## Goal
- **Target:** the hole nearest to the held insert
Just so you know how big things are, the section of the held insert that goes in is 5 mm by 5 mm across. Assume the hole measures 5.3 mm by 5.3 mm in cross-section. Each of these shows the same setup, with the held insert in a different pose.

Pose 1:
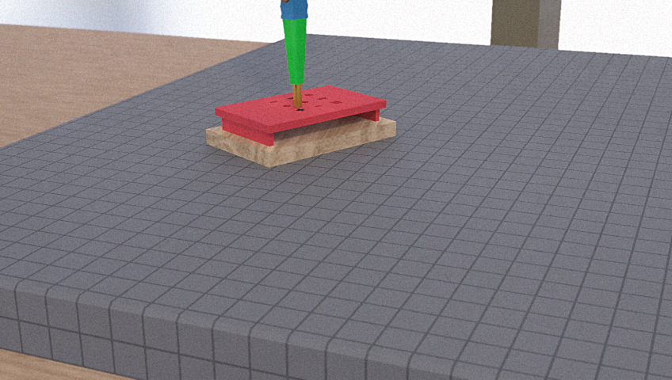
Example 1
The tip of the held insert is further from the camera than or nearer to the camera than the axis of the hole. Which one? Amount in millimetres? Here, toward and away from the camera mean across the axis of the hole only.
3 mm further
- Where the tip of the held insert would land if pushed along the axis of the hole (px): (297, 108)

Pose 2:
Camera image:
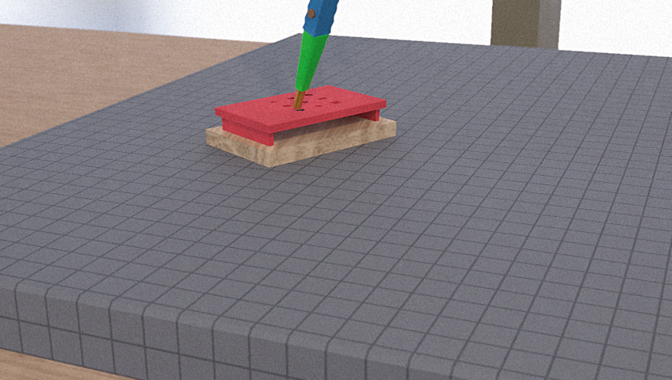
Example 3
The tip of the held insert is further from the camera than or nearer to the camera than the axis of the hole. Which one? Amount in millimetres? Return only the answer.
3 mm nearer
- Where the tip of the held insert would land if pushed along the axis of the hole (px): (296, 111)

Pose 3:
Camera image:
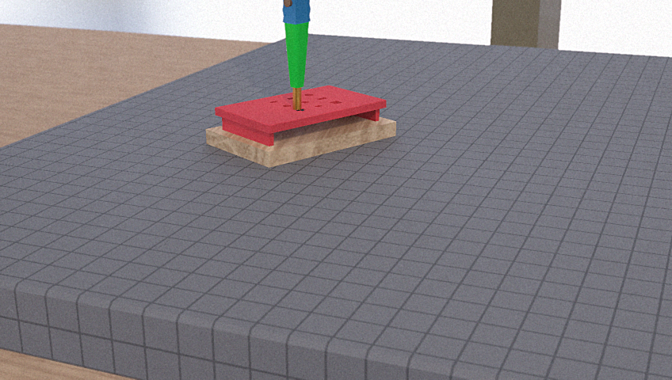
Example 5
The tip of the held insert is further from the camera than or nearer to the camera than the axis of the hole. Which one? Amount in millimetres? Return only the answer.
1 mm further
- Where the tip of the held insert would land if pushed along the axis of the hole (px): (297, 109)
